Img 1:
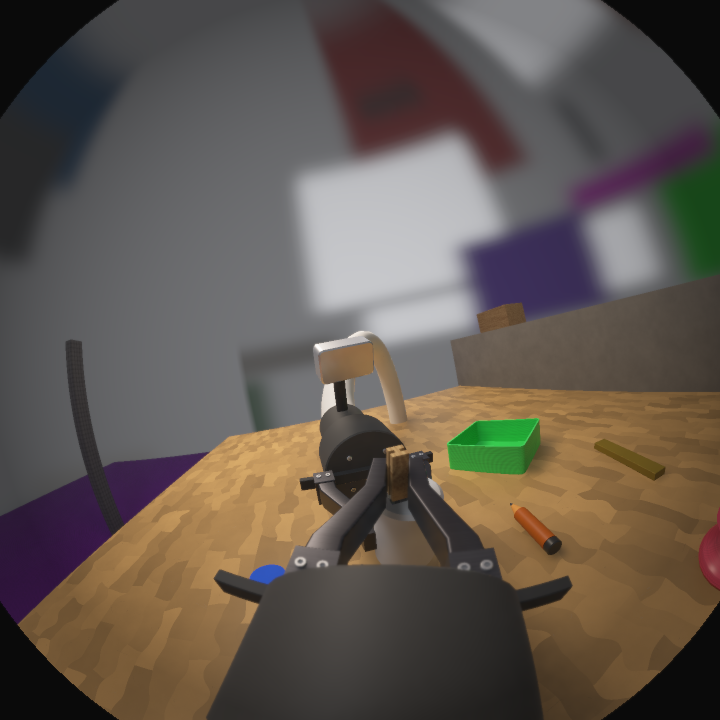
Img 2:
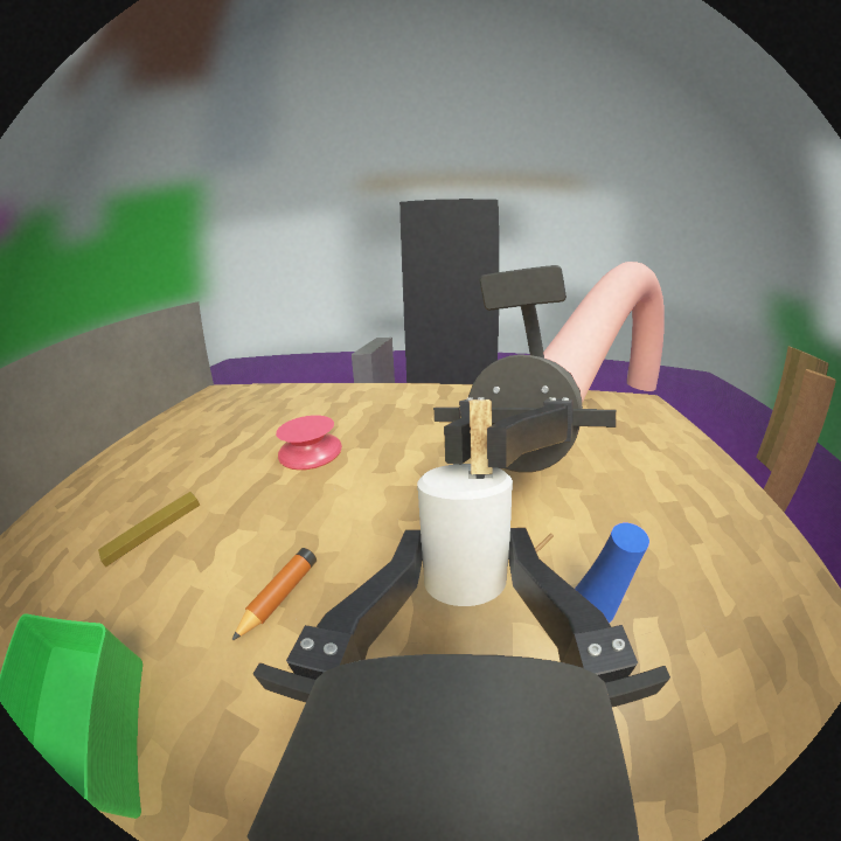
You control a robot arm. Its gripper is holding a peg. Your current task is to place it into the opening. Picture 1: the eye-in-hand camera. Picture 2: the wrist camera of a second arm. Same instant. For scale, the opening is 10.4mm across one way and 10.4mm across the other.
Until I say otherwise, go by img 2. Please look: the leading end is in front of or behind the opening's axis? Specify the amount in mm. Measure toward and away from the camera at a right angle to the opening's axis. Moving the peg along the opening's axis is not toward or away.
Behind, 0.1 mm

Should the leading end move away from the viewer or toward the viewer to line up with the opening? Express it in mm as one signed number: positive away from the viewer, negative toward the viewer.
-0.1

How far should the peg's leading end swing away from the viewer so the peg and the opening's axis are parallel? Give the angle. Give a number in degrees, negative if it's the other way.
0.0

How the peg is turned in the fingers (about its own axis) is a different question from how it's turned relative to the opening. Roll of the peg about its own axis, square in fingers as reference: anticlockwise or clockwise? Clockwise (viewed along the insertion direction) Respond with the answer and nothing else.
Anticlockwise

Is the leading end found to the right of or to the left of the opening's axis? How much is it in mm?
Right, 0.5 mm

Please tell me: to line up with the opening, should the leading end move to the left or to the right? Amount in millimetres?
Left, 0.5 mm

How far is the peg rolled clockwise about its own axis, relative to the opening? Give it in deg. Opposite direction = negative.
0.0
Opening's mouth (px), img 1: [397, 496]
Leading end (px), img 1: [397, 494]
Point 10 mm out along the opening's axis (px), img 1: [397, 484]
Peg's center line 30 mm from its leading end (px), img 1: [397, 453]
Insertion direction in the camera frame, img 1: [0.06, 0.97, 0.24]
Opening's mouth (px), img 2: [480, 474]
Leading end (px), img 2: [481, 470]
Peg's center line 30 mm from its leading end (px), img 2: [479, 404]
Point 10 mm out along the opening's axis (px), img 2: [480, 453]
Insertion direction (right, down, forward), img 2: [0.06, 0.99, 0.15]
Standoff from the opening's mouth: 1.7 mm
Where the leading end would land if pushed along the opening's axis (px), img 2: [481, 474]
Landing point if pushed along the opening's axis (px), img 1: [396, 496]
